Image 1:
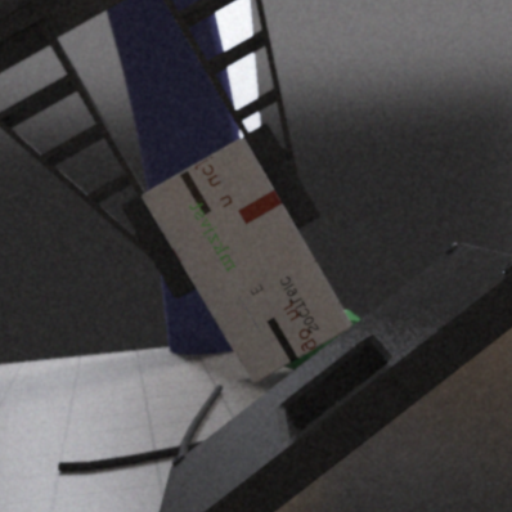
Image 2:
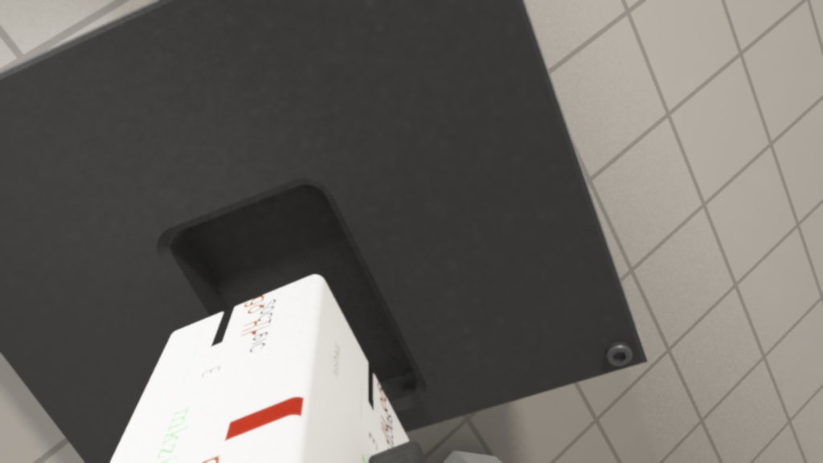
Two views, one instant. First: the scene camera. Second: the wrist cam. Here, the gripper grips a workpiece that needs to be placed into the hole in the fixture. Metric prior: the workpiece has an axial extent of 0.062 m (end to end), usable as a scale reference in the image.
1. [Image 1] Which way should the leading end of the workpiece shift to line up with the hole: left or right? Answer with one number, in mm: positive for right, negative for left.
-0.2

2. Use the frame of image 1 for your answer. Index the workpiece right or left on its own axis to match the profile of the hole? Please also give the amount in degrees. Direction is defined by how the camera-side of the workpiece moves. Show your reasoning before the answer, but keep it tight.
Across its leading end, its midline runs from [254, 370] to [344, 317]
Matched to the hole, that would run from [254, 370] to [344, 317]
So it's rolled about 0°
Answer: 0°

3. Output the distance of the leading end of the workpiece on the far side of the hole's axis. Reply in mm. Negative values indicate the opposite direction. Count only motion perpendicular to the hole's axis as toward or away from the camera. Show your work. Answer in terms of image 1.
Image 1: leading end at [299, 343], hole at [330, 384]
Image 2: leading end at [303, 405], hole at [296, 322]
Let g be the gap along the axis, d the offset away from image 1's camera, and s the offset to the right in image 1
s ≈ 0.2 mm
In image 1 it looks 15.9 mm out along the axis: 0.98 g + 0.18 d = 15.9
In image 2 it looks 7.4 mm across the axis (right is positive): -0.72 d + 0.69 s = 7.4
Solving: g = 18.1 mm, d = -10.1 mm
Answer: -10.1

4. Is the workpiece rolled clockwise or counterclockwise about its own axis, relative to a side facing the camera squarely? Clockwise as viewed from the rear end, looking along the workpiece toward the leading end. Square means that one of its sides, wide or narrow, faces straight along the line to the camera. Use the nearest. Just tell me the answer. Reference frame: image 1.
Clockwise

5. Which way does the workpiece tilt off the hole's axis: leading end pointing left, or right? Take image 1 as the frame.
Left

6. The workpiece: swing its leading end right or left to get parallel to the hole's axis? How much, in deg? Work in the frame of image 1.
7° right
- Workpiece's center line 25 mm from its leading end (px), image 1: [258, 274]
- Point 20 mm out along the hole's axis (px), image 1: [292, 335]
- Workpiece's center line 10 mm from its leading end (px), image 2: [299, 436]
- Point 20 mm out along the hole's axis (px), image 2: [276, 376]
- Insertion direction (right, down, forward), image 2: [0.05, -0.43, 0.90]
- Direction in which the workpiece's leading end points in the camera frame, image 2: [-0.07, -0.38, 0.92]
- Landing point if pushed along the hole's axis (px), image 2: [318, 355]
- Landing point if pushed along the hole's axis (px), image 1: [334, 388]

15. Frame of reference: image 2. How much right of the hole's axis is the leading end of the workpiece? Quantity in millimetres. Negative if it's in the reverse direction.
7.1

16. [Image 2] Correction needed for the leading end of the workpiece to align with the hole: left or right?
Left
